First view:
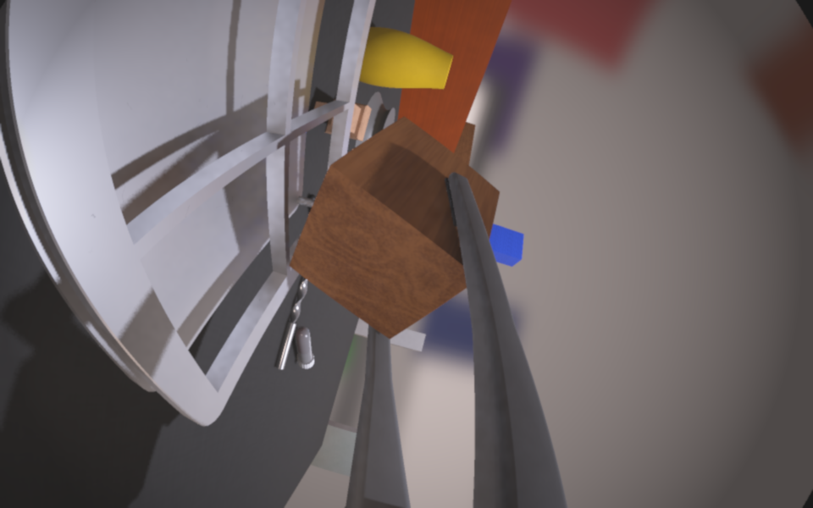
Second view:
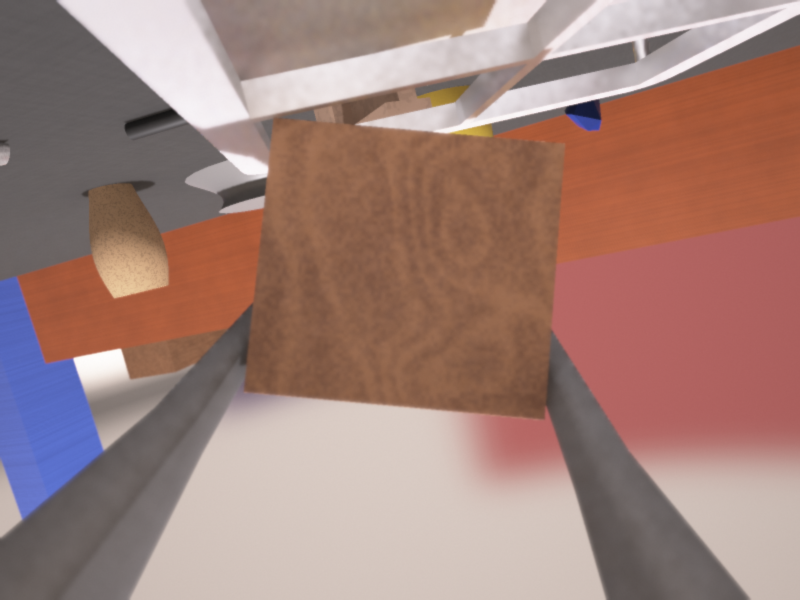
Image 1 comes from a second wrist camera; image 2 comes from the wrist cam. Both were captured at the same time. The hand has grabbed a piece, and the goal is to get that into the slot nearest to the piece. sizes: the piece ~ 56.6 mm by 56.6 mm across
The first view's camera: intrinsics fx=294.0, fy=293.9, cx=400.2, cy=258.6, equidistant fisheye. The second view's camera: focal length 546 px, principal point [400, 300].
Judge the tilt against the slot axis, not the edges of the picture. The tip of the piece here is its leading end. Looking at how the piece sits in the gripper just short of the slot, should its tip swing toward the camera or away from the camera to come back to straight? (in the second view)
Its tip should swing 12° toward the camera.
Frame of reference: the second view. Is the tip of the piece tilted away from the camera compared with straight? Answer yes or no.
yes
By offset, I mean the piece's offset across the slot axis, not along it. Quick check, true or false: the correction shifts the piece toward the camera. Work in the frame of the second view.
False
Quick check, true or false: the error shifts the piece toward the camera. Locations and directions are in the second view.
True
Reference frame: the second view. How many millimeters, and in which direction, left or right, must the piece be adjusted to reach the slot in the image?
5.7 mm, left
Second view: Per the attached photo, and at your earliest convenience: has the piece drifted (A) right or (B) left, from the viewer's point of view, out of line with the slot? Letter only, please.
A
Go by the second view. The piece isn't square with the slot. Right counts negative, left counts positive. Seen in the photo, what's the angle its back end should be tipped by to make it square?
-18°
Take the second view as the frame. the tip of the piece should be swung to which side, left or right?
left
